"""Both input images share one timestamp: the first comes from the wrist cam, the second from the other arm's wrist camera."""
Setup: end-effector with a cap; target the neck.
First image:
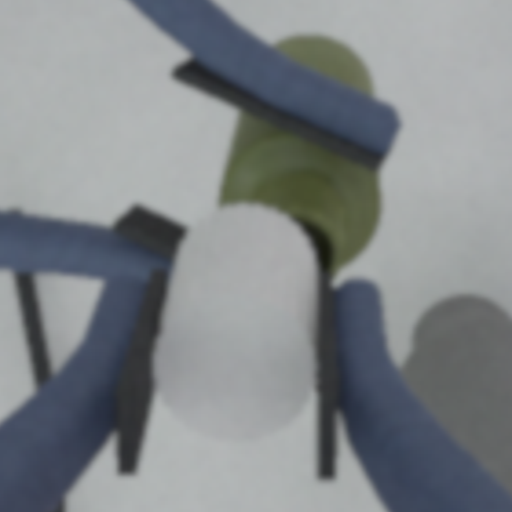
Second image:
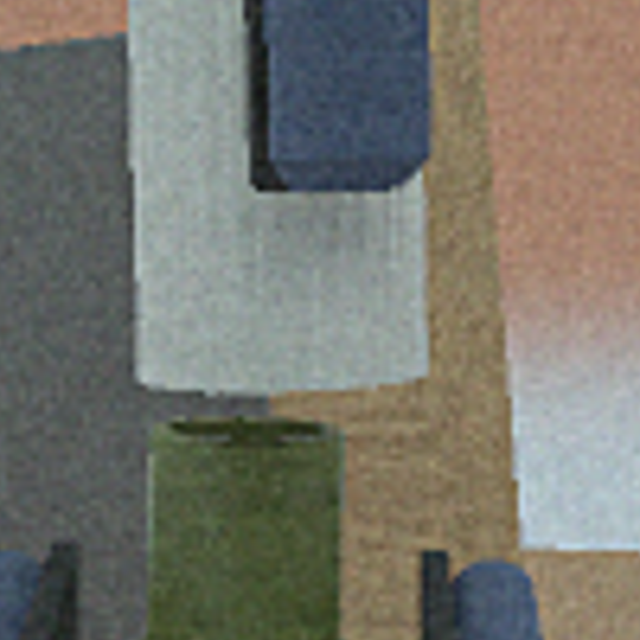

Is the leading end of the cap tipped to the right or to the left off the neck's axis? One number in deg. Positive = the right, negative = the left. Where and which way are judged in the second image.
+2
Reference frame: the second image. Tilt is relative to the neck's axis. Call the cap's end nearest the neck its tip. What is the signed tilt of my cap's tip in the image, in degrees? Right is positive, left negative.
2°
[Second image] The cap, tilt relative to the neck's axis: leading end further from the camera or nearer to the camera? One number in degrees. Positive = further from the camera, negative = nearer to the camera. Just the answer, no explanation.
-1
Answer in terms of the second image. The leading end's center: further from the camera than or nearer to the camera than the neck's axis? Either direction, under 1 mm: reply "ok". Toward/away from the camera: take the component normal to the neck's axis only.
Nearer
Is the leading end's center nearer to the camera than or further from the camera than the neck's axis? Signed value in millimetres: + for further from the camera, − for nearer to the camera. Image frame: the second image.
-5.9
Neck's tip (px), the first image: (295, 254)
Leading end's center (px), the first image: (246, 268)
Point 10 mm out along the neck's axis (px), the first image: (292, 286)
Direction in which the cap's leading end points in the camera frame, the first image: [0.03, -0.28, 0.96]
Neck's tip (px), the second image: (247, 428)
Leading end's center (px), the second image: (283, 376)
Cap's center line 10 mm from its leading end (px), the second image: (279, 220)
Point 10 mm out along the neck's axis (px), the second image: (249, 279)
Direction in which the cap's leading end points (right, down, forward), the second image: [0.03, 1.00, 0.05]
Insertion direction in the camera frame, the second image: [-0.02, 1.00, 0.07]
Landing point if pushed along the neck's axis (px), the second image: (282, 442)
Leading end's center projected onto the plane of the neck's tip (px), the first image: (248, 255)
